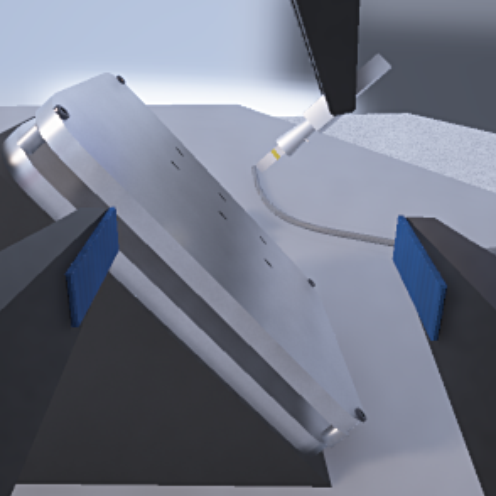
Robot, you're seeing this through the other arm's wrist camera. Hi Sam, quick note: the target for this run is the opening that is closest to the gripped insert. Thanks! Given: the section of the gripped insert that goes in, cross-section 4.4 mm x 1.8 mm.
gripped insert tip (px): (259, 169)
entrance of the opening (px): (222, 197)
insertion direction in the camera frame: [-0.75, 0.64, 0.14]
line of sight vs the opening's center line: 78°
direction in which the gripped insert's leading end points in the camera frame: [-0.73, 0.64, 0.24]
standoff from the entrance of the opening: 19.5 mm
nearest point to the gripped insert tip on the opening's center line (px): (258, 166)
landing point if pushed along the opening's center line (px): (222, 200)
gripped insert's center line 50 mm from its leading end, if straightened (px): (357, 85)
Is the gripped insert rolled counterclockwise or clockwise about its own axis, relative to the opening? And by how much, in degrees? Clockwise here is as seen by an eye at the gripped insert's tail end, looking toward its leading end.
Hard to tell from this view: probably between 77° clockwise and 5° clockwise. A closer look or another angle would help.
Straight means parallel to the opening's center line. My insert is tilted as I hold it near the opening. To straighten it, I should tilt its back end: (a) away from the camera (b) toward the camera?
a
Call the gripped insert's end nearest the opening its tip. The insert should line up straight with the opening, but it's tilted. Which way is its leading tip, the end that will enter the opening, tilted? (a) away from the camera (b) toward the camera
a
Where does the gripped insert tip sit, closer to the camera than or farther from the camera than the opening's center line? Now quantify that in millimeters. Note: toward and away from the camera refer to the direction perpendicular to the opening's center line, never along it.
Can't tell exactly from this view: probably between 15.0 mm closer and 0.0 mm. I'd look again from closer, or from another side.
